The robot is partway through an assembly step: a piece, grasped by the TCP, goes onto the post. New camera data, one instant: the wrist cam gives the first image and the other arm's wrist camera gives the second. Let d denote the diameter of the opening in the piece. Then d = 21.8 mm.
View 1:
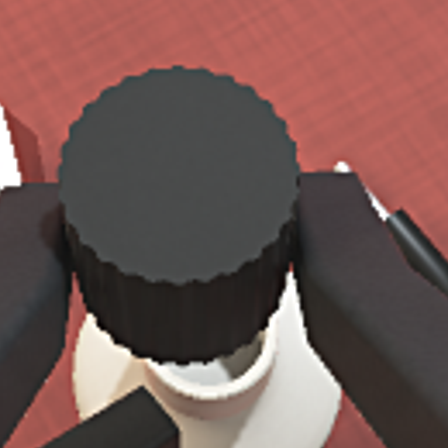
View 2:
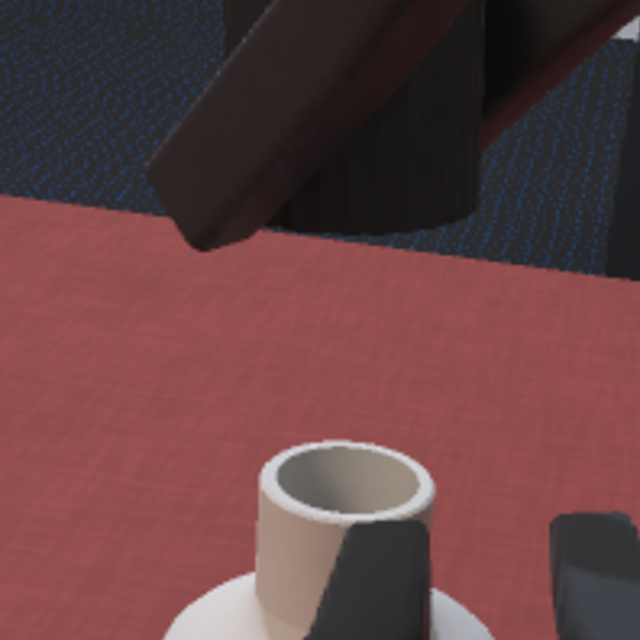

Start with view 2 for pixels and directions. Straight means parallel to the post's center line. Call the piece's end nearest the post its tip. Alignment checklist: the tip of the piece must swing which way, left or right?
left
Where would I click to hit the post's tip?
(348, 479)
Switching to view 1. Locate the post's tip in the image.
(208, 328)
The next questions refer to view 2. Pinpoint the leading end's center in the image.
(355, 201)
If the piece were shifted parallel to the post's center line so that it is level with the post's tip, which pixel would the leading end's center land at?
(334, 492)
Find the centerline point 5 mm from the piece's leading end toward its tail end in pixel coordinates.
(355, 156)
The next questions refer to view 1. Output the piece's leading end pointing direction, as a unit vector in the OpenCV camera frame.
[0.05, 0.46, 0.89]
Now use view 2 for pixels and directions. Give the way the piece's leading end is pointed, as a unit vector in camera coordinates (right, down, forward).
[-0.01, 0.91, 0.42]
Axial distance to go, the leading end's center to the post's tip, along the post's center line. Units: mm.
35.9 mm
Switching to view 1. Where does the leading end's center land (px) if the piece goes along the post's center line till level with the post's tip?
(183, 336)
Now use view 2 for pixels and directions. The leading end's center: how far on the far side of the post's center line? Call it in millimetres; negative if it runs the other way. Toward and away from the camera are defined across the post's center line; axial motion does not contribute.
-3.7
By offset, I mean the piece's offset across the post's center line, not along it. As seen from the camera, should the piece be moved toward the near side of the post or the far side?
far
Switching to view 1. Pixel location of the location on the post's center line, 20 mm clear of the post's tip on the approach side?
(210, 291)
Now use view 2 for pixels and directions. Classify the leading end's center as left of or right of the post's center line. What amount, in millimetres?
1.5 mm left
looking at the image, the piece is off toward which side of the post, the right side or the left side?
the left side
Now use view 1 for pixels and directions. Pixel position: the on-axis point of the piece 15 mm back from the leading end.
(180, 216)
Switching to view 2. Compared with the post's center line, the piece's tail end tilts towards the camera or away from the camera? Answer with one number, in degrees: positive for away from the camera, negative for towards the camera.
+3.1
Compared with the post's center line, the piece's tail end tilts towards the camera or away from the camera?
away
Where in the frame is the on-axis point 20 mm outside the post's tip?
(359, 325)
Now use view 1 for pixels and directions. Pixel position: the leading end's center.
(182, 265)
